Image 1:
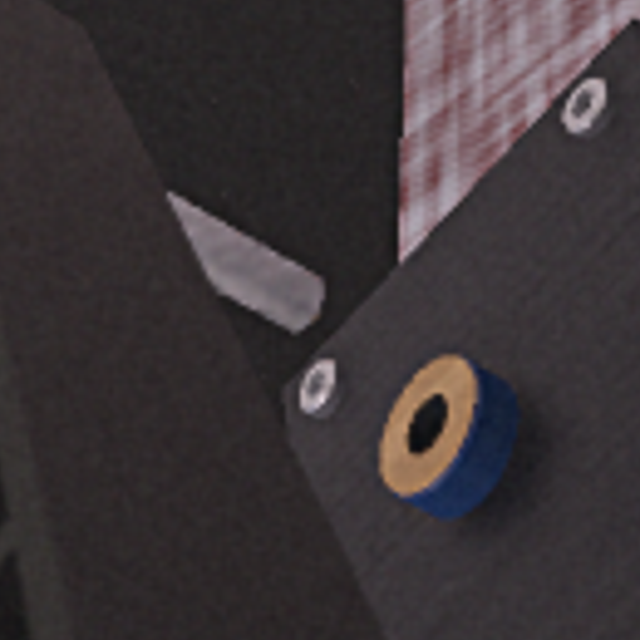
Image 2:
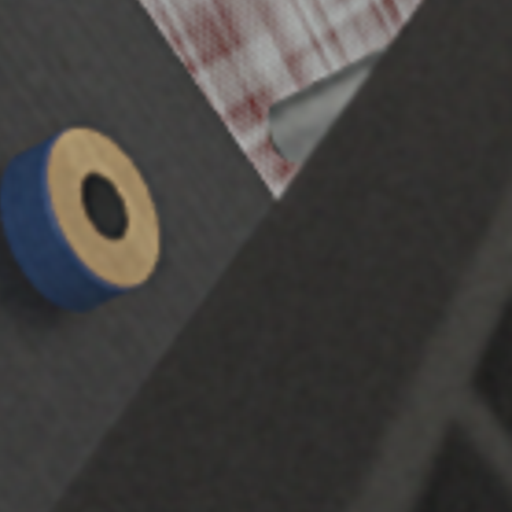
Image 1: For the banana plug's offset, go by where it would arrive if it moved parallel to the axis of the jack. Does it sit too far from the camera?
Yes.
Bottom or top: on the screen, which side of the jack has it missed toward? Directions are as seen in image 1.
top
